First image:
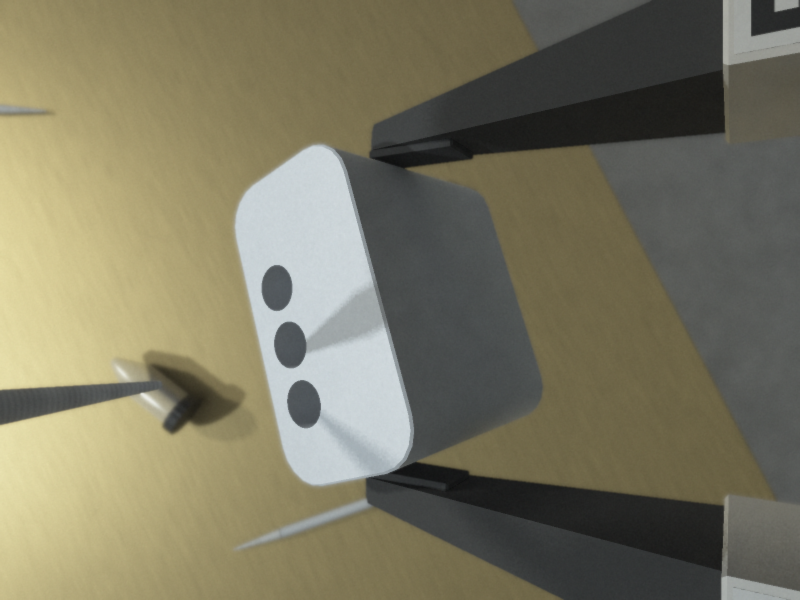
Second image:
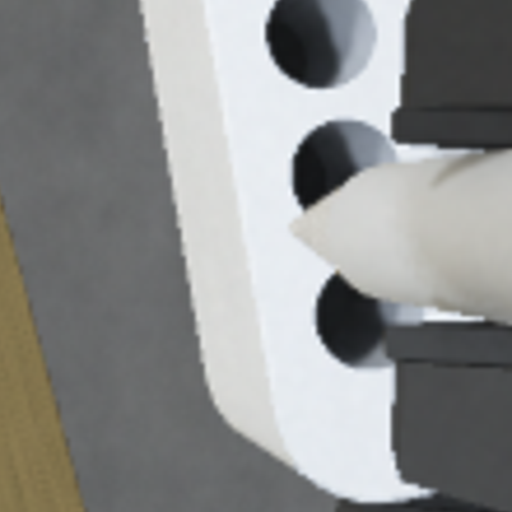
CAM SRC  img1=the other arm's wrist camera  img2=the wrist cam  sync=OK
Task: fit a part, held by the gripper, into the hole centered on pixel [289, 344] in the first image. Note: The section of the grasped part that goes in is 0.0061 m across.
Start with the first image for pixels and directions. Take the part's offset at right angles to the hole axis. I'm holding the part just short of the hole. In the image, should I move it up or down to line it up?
up

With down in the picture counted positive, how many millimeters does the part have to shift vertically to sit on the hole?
-4 mm

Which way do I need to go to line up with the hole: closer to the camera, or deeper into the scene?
Closer to the camera.

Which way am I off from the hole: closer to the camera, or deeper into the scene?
Deeper into the scene.
